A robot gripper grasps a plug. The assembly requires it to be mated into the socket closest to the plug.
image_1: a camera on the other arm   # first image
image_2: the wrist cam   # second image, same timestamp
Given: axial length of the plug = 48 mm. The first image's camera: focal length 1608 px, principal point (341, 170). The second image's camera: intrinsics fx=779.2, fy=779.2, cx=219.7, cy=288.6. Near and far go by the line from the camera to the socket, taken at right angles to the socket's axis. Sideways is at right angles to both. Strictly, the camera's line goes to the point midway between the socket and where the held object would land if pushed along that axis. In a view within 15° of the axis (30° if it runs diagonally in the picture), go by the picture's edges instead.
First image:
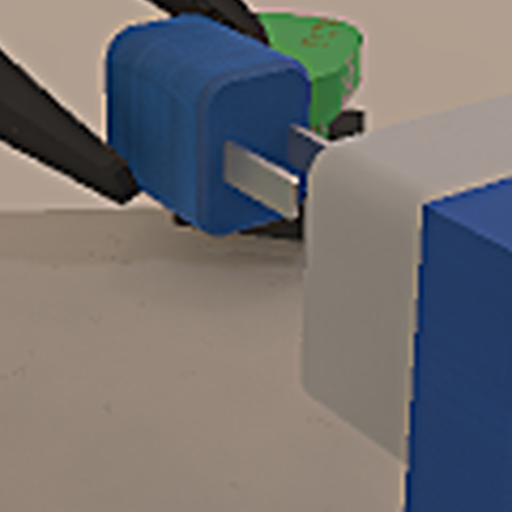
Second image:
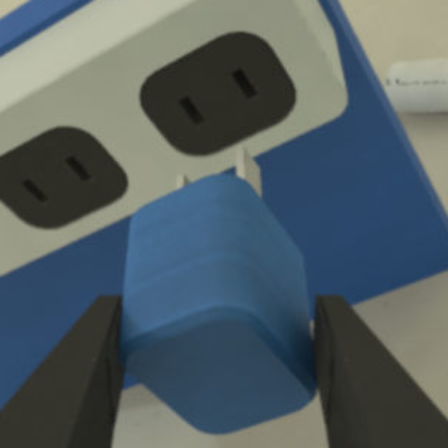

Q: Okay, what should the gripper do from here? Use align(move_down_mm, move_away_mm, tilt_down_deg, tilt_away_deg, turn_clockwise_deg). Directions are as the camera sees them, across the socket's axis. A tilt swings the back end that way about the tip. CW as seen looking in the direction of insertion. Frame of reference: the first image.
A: align(0.4, 0.3, 0, 0, 0)
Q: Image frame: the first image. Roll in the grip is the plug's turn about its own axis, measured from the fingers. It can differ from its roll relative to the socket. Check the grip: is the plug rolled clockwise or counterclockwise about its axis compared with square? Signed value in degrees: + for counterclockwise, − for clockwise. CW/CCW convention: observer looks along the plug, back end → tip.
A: 31
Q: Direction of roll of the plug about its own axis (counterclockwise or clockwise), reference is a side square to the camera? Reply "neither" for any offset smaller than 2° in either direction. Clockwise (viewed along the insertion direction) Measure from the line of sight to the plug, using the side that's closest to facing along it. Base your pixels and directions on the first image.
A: clockwise
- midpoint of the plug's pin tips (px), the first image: (329, 190)
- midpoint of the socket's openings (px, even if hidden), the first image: (433, 250)
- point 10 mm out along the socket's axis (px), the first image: (387, 225)
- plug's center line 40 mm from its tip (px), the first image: (183, 109)
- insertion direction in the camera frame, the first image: [0.62, 0.33, -0.71]
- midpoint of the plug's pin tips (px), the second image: (217, 171)
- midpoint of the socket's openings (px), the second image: (218, 98)
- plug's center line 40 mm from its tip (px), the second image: (220, 339)
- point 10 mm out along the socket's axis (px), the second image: (218, 127)
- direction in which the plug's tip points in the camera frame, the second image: [-0.01, -0.74, 0.67]
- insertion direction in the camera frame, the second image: [-0.01, -0.74, 0.67]
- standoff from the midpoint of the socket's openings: 23.9 mm
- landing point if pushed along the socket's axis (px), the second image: (217, 97)
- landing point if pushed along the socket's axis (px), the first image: (433, 248)
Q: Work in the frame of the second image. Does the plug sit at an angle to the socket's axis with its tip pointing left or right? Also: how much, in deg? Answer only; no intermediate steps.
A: 0°
